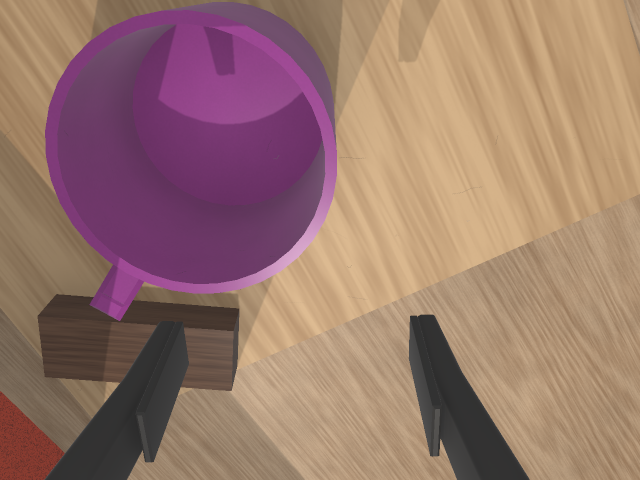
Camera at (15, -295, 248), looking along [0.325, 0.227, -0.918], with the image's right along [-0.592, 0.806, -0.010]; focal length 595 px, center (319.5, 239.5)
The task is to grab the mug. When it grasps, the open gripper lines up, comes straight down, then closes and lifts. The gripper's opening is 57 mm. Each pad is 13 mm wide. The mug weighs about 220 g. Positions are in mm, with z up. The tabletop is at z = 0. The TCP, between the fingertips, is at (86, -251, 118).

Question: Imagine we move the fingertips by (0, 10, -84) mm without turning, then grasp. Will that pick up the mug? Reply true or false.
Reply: false
